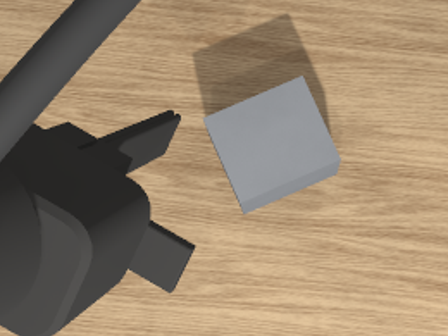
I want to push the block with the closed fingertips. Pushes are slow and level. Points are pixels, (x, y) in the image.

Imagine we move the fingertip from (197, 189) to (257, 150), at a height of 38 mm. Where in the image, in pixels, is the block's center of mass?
(272, 147)

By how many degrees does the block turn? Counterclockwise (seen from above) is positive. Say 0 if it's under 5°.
0
